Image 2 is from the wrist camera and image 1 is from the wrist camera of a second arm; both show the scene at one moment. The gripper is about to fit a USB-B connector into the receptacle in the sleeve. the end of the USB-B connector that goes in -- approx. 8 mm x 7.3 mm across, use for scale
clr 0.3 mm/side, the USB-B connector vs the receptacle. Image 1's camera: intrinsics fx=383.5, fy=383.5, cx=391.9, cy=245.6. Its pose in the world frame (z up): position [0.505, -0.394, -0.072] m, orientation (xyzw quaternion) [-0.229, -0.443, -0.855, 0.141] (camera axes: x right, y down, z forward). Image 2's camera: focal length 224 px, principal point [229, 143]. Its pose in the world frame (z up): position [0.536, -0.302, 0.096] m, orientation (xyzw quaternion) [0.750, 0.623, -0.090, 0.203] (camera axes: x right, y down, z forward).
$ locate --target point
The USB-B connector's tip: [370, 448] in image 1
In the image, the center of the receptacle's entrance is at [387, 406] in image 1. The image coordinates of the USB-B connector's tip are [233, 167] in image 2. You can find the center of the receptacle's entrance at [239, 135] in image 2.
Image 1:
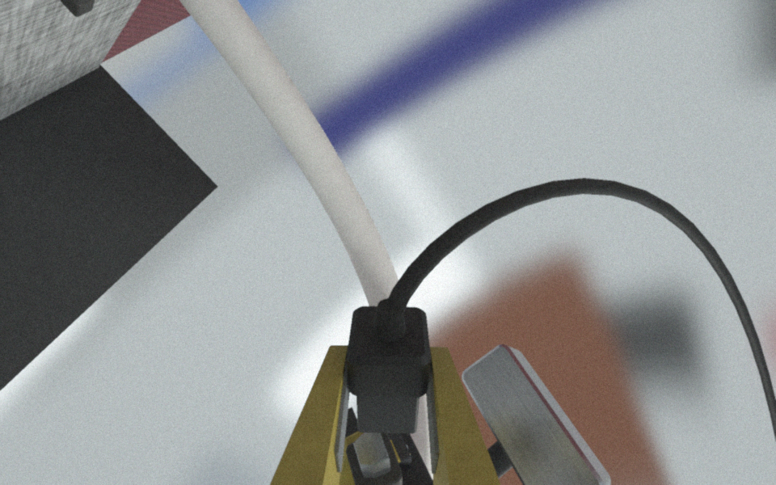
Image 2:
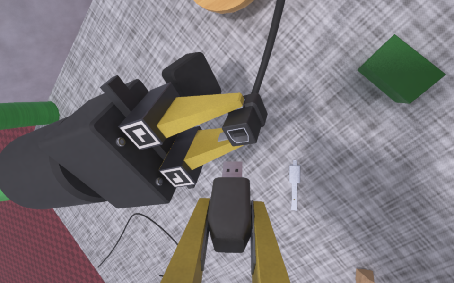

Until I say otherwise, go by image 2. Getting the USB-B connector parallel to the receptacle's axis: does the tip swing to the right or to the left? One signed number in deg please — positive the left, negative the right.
-11
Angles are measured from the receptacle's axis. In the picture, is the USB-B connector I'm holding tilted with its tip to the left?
Yes
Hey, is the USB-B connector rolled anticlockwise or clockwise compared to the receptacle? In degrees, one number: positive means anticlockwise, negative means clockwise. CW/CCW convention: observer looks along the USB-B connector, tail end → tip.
-22
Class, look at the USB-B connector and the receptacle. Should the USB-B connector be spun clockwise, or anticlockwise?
anticlockwise
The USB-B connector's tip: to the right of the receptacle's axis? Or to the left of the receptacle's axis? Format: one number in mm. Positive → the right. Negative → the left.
2.4
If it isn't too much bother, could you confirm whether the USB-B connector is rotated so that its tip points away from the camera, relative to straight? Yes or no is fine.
Yes
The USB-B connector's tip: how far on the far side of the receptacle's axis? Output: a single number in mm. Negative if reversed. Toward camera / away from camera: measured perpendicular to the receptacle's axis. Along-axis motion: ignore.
3.5
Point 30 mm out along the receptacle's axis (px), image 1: [386, 477]
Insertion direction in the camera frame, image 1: [0.02, -0.86, -0.51]
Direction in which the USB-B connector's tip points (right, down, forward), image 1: [-0.03, -0.69, -0.72]
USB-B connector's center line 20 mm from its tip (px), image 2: [231, 204]
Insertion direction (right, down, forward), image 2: [0.28, -0.69, 0.67]
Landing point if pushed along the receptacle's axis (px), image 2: [242, 142]
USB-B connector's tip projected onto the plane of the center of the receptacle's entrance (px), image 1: [369, 407]
